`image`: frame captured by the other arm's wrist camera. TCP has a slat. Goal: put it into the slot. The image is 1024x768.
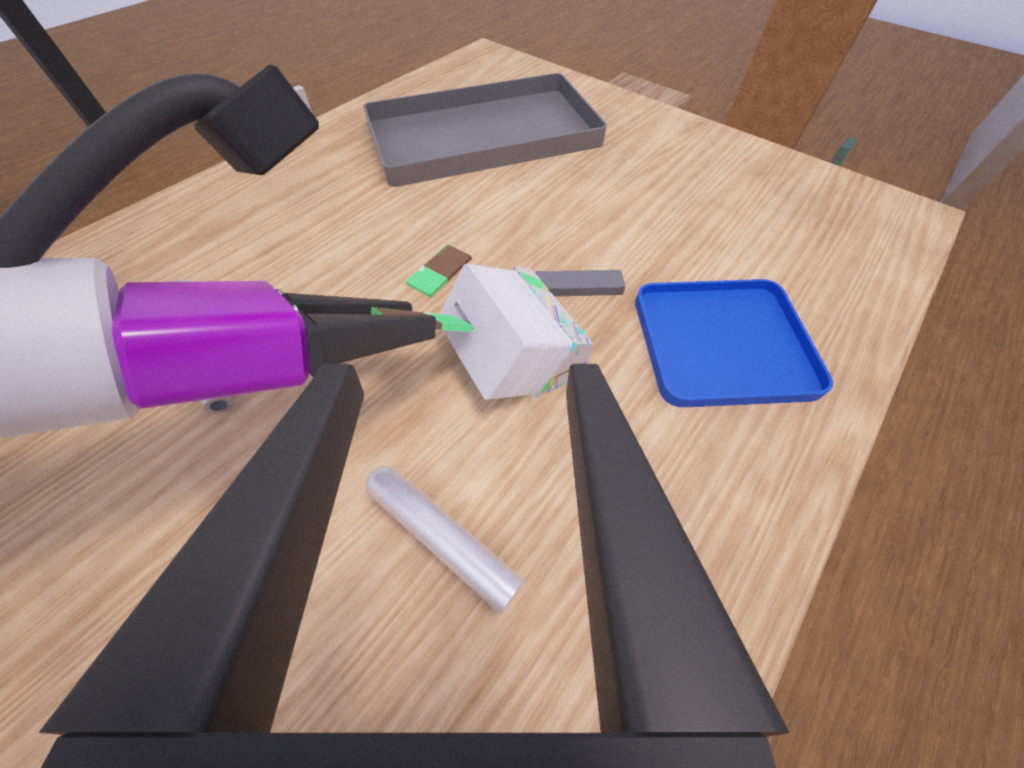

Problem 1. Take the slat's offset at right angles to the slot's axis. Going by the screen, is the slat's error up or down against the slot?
The error is down on the screen.
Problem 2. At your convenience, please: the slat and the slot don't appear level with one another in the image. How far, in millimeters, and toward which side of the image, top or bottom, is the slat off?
Toward the bottom, 4.5 mm
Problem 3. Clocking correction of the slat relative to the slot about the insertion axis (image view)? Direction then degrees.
CW 26 deg
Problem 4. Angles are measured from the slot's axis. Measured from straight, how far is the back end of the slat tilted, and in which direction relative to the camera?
3°, away from the camera
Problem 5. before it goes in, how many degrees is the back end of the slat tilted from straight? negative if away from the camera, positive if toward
-3°
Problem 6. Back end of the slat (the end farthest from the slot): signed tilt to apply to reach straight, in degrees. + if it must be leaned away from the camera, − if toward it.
-3°
